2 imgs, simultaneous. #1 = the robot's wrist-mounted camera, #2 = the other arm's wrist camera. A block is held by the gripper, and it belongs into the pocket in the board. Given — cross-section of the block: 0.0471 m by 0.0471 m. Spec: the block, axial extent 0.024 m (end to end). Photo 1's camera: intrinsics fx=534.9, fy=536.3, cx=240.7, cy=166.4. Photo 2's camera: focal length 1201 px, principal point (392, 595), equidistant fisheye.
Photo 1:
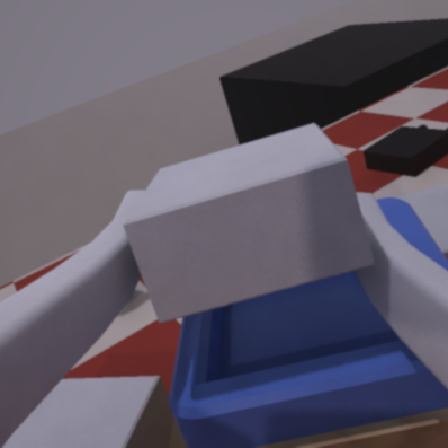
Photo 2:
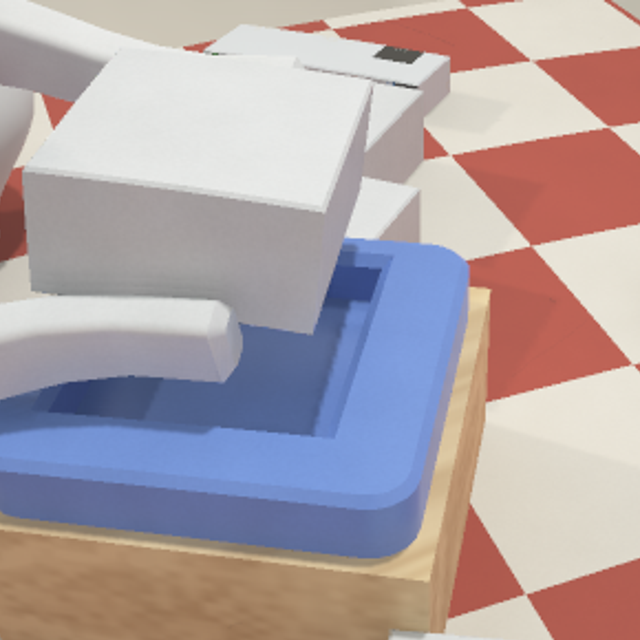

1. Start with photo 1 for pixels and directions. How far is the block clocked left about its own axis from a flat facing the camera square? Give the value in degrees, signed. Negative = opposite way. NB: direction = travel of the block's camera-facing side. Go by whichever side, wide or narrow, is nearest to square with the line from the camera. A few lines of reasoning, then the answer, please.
Across its bottom, its midline runs from (176, 277) to (350, 228)
Square to the camera, that would run from (175, 280) to (348, 225)
So it's rolled about 5° left
Answer: 5
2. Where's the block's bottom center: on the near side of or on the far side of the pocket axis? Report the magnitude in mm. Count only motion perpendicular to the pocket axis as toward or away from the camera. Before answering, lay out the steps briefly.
Photo 1: bottom at (262, 252), pocket at (297, 290)
Photo 2: bottom at (205, 237), pocket at (221, 326)
Let g be the gap along the axis, d the offset away from photo 1's camera, and s the offset to the right in photo 1
s ≈ -6.0 mm
In photo 1 it looks 11.1 mm out along the axis: 0.82 g + 0.57 d + 0.01 s = 11.1
In photo 2 it looks -0.5 mm across the axis (right is positive): 0.96 d - 0.27 s = -0.5
Solving: g = 15.1 mm, d = -2.2 mm
Answer: Near side, 2.2 mm
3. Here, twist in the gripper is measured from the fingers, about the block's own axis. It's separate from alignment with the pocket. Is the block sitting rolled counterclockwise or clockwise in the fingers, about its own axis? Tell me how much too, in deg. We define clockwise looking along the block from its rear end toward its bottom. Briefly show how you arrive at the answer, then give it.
Across its bottom, its midline runs from (176, 277) to (350, 228)
Square in the fingers, that would run from (176, 277) to (350, 228)
So it's rolled about 0°
Answer: 0°
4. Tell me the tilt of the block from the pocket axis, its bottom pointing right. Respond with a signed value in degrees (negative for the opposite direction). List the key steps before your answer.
Bottom at (262, 252)
20 mm back along its center line: (239, 179)
If it were straight, that would be at (241, 182)
The difference has a component of 0.9 px left
At about 4.13 px/mm, that's 0.9 / 4.13 = 0.2 mm
Its rear end leans asin(0.2 / 20) = 1° that way, so its bottom points right
Answer: 1
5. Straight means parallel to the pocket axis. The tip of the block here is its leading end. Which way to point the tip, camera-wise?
Away from the camera.
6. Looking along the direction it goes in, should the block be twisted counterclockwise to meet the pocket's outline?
No.
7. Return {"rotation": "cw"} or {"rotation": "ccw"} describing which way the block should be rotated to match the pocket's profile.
{"rotation": "cw"}
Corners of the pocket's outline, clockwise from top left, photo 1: (214, 262), (368, 225), (416, 329), (203, 376)
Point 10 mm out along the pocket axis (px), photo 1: (288, 258)
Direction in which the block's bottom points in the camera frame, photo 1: [0.29, 0.93, 0.21]
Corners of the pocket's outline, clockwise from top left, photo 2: (138, 244), (381, 259), (325, 429), (45, 403)
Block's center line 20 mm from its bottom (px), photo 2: (209, 137)
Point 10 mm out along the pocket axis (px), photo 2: (214, 280)
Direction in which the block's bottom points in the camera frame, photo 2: [-0.12, 0.64, 0.76]
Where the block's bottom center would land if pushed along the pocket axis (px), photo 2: (215, 306)
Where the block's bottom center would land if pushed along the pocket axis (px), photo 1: (277, 301)
